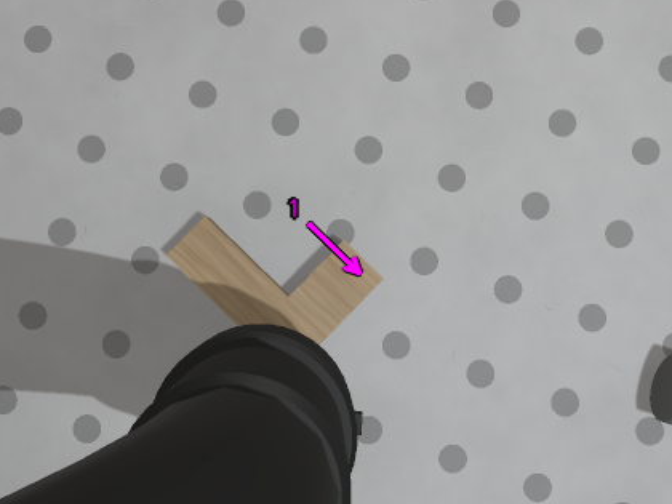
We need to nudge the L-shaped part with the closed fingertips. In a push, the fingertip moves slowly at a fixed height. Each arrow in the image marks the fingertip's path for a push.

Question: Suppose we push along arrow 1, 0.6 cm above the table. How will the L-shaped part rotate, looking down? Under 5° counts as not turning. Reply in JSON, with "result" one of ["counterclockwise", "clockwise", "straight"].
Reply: {"result": "clockwise"}
